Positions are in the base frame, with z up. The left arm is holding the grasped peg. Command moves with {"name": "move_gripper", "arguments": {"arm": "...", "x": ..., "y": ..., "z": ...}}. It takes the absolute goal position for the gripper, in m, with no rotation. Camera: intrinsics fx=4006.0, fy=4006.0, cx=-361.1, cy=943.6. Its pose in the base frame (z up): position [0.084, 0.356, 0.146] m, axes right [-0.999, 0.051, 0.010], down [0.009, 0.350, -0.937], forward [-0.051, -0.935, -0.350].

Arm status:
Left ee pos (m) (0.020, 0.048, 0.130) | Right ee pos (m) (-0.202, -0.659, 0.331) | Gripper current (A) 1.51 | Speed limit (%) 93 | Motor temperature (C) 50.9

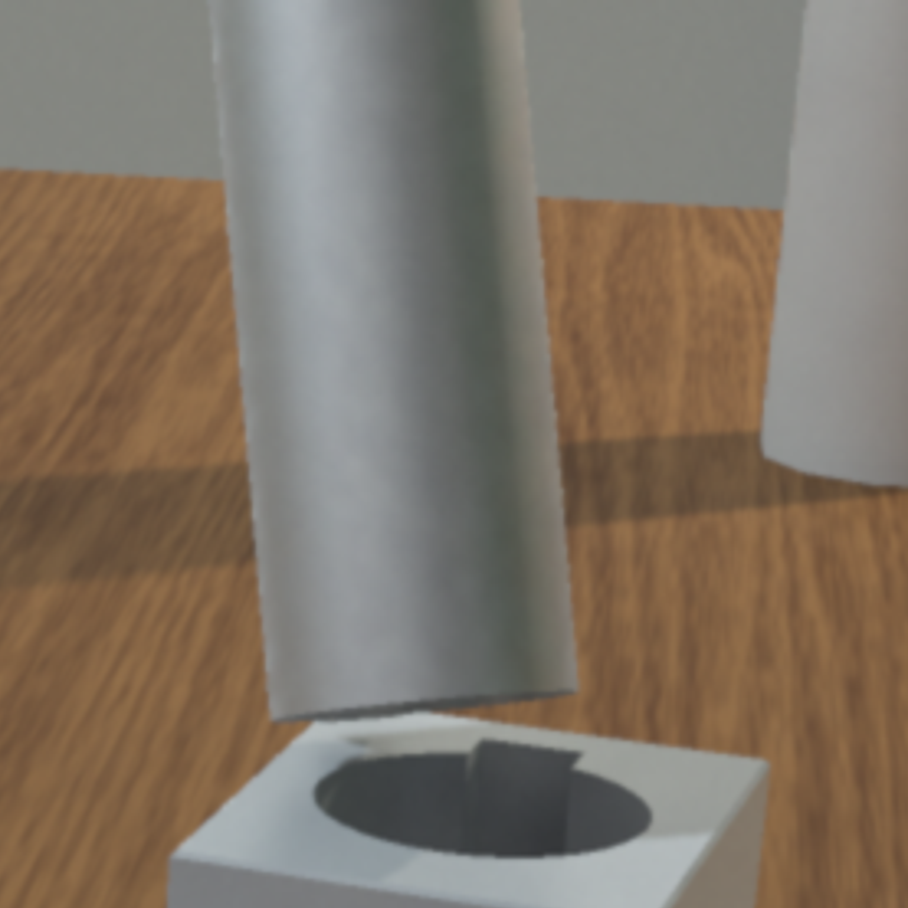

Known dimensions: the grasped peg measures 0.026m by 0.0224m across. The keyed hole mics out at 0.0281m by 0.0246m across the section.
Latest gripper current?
1.51 A

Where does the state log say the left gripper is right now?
(0.020, 0.048, 0.130)

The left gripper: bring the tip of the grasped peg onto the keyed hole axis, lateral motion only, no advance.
{"name": "move_gripper", "arguments": {"arm": "left", "x": 0.016, "y": 0.051, "z": 0.130}}
